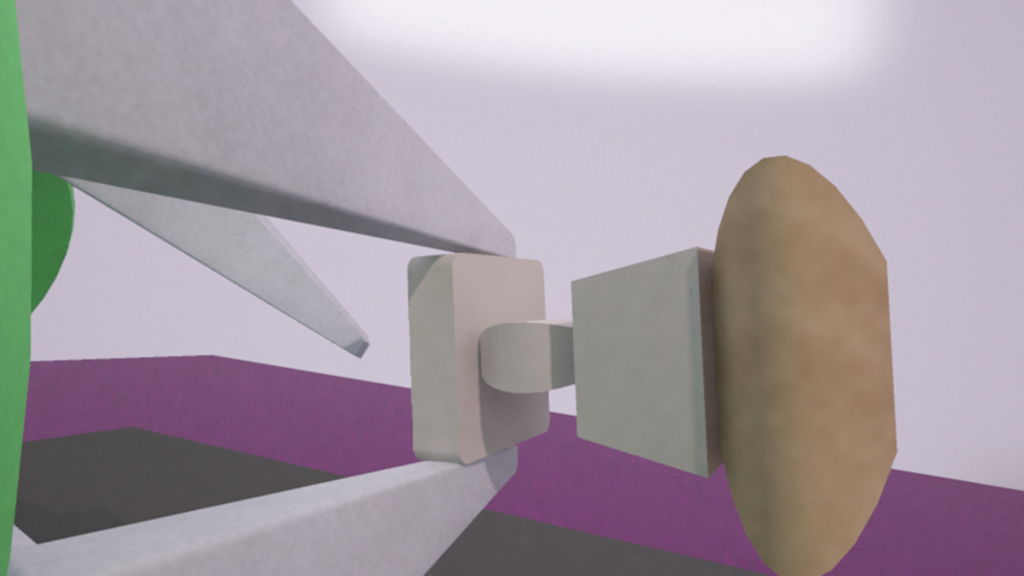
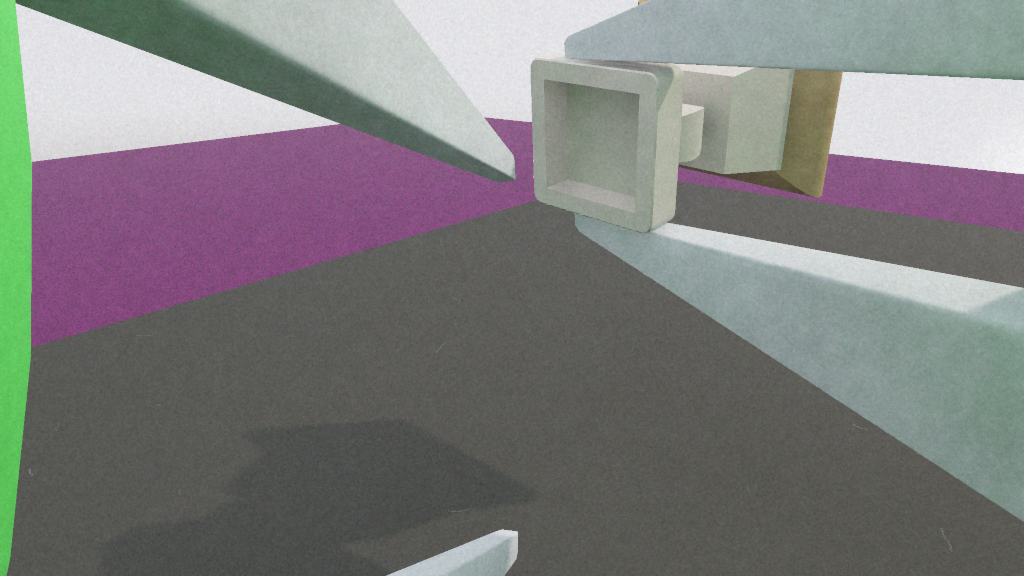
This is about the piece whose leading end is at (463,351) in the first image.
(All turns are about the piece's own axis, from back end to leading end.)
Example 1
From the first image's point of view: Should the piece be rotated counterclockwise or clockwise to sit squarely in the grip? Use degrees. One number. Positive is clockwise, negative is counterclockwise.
4.0

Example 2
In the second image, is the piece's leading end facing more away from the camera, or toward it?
toward

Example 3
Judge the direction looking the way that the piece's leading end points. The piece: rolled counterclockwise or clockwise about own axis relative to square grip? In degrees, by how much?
counterclockwise, 4.0°

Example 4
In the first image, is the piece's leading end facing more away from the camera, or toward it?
away

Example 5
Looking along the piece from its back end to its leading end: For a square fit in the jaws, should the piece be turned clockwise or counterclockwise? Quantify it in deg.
clockwise, 4.0°

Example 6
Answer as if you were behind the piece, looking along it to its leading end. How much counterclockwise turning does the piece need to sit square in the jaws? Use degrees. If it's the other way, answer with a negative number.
-4.0
